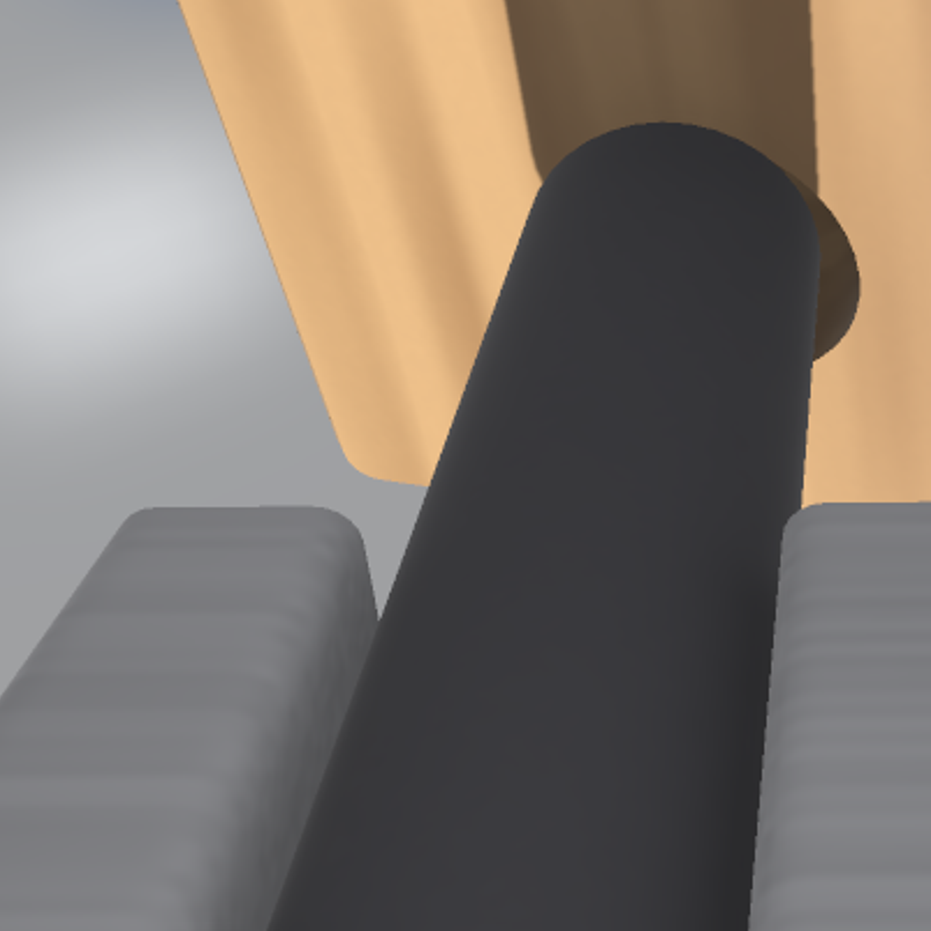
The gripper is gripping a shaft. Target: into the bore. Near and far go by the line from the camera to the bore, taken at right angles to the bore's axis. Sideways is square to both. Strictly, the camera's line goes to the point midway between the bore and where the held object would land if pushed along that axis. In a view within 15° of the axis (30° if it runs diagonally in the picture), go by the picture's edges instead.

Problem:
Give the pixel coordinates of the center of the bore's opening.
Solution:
(717, 260)
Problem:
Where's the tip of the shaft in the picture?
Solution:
(673, 256)
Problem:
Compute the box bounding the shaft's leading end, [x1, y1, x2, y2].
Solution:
[525, 123, 819, 378]
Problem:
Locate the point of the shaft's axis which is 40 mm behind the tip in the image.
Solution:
(545, 850)
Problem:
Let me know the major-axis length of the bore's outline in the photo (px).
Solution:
297 px
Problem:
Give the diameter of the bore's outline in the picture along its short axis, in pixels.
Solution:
213 px
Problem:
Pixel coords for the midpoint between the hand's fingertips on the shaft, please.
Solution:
(585, 639)
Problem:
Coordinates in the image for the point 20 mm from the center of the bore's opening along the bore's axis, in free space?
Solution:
(568, 530)
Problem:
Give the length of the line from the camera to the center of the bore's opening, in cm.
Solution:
9.9 cm
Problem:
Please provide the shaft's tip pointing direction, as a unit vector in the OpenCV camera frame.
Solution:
[0.00, -0.51, 0.86]
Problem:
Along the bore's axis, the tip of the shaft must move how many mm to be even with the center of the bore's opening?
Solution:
2.7 mm
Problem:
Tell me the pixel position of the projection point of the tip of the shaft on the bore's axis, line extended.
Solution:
(700, 291)
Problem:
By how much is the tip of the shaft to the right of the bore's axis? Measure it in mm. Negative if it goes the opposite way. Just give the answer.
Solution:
-2.1
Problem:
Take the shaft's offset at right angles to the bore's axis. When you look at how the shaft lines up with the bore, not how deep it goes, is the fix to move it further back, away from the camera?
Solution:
Yes
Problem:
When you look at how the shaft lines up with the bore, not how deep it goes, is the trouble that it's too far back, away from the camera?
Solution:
No
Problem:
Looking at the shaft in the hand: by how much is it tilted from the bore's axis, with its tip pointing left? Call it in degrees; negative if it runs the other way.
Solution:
9.1
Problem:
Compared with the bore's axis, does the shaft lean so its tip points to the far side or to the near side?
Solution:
Far side
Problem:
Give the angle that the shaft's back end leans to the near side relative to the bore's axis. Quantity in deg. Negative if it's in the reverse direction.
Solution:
15.4
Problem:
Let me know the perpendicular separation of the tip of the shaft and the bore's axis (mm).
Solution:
2.5 mm
